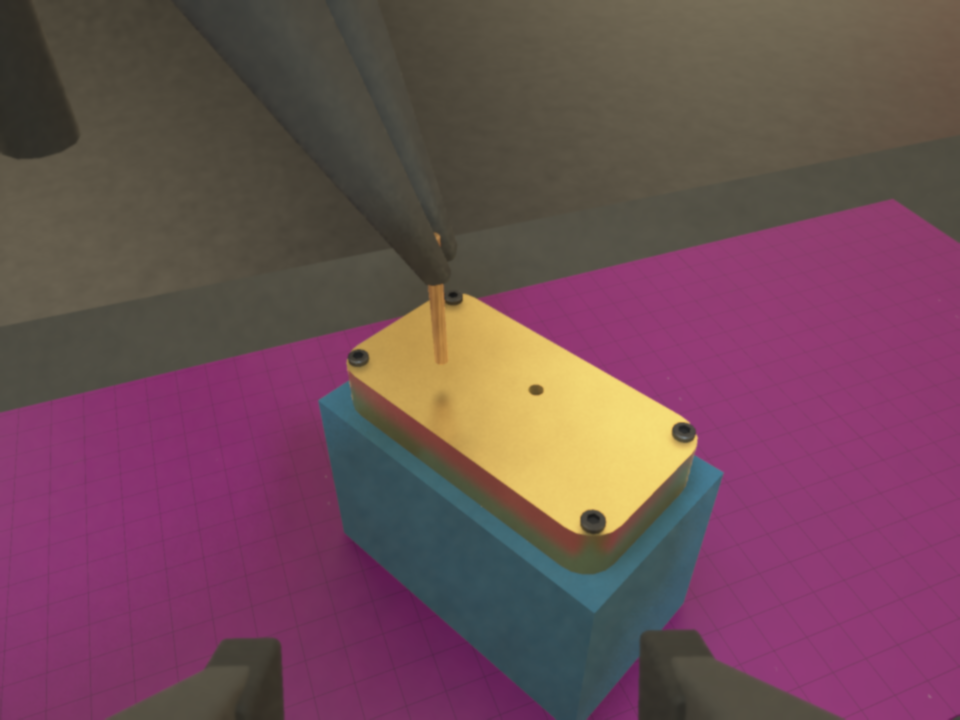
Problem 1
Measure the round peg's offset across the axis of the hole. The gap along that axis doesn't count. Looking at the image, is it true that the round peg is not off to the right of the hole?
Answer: Yes
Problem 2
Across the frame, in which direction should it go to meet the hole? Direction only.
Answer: right
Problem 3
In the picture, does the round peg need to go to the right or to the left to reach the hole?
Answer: It needs to go to the right.
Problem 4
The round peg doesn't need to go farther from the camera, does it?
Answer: No, it doesn't.
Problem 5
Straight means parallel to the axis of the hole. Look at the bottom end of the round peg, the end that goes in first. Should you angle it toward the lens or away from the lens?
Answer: away
